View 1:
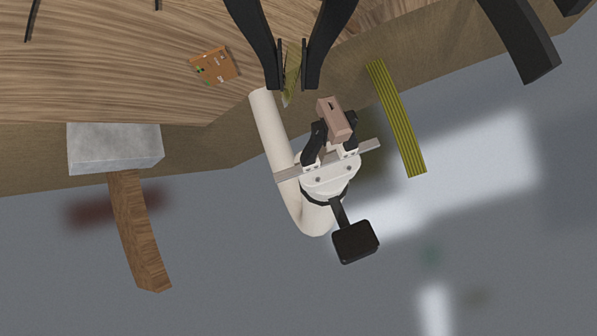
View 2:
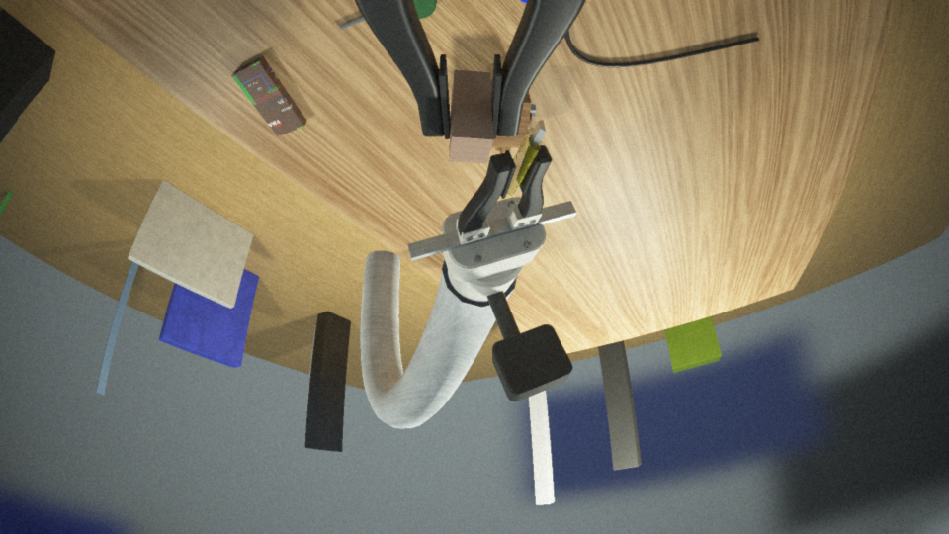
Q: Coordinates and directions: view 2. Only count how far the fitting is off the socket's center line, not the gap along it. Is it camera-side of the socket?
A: No.
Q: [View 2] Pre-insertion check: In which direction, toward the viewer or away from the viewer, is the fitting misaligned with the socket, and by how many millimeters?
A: Away from the viewer, 14 mm
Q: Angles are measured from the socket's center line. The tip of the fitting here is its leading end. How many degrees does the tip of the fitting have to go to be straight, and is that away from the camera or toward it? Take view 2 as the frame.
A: 4°, toward the camera
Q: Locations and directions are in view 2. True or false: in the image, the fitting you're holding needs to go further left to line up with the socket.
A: True
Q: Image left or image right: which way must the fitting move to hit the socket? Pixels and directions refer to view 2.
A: Image left
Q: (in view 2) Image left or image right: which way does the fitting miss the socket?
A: Image right
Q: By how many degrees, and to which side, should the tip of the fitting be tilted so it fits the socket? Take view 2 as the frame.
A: 4° to the left
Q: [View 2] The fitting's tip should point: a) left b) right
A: a
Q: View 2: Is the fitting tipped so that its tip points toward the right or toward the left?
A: Its tip points toward the right.
